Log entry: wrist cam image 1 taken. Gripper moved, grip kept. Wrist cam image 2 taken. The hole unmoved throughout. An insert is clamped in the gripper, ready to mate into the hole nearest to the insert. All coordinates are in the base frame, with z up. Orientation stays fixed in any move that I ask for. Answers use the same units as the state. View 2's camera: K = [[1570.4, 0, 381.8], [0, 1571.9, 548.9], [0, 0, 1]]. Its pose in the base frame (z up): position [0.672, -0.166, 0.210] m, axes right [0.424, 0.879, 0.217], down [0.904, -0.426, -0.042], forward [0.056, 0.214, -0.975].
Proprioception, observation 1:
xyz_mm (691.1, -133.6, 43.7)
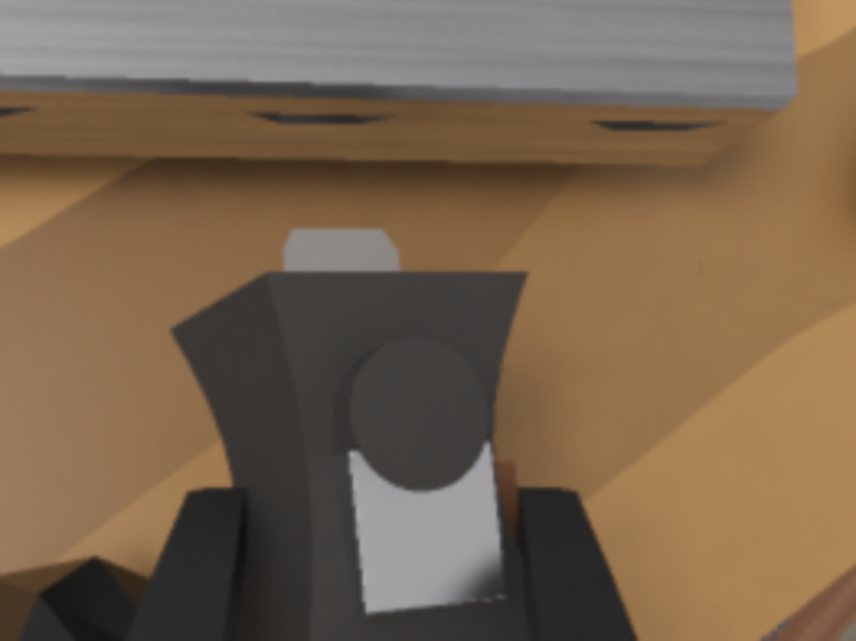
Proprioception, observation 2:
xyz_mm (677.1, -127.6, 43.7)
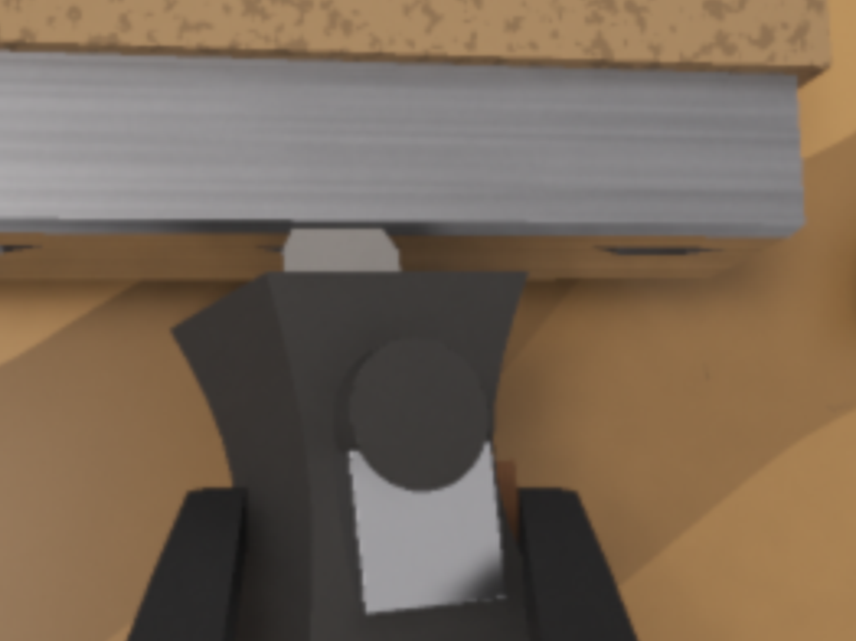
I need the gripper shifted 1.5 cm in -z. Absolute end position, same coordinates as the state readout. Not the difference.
(677.1, -127.6, 28.7)
